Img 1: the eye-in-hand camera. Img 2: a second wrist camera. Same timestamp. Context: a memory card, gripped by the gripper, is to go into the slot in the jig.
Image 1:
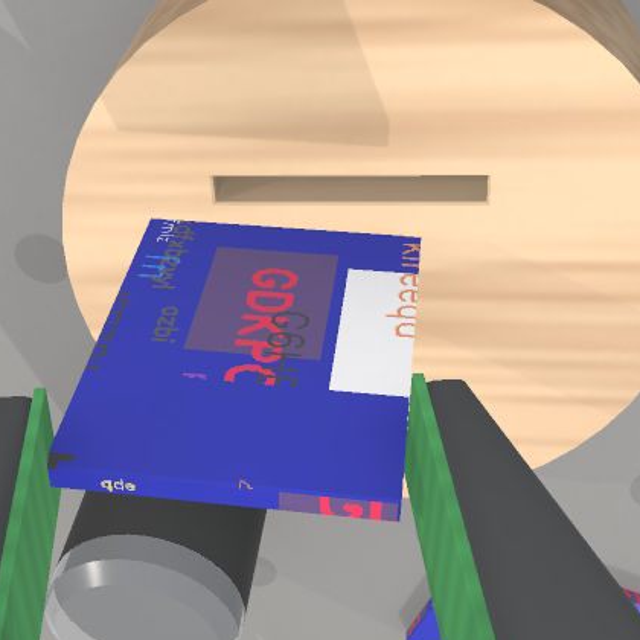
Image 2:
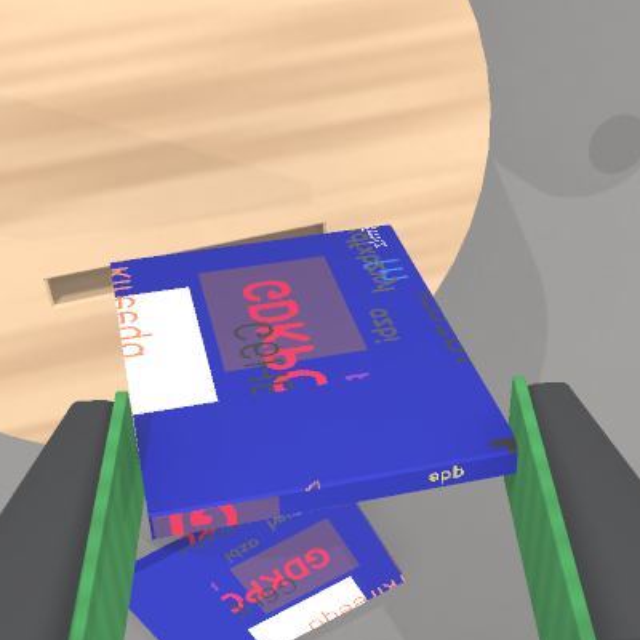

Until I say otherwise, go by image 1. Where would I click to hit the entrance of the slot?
(347, 190)
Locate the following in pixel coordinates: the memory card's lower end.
(284, 236)
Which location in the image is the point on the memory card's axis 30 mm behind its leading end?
(224, 473)
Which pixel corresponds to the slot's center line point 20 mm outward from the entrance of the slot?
(323, 323)
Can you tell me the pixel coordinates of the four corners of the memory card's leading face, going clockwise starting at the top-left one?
(151, 217), (421, 235), (419, 256), (153, 237)
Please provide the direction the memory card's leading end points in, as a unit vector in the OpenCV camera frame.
[0.15, -0.63, 0.77]
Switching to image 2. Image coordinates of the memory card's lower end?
(253, 252)
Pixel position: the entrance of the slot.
(190, 265)
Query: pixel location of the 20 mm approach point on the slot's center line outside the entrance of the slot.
(225, 395)
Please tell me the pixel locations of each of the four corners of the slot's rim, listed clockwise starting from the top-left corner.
(46, 280), (323, 224), (326, 250), (54, 306)
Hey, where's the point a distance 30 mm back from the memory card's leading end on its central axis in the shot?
(334, 474)
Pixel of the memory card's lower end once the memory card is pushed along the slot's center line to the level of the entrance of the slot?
(245, 230)
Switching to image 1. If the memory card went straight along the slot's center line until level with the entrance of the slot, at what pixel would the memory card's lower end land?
(290, 212)
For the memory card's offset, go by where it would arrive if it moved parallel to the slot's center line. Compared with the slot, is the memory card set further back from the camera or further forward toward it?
Further back
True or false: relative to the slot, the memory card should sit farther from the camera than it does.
False
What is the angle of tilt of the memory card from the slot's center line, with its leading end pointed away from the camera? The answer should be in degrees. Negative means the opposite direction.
0
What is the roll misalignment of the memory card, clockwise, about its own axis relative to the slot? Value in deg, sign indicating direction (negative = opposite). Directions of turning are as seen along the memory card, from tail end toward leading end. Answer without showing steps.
4
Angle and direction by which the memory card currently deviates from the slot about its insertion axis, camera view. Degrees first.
4° clockwise
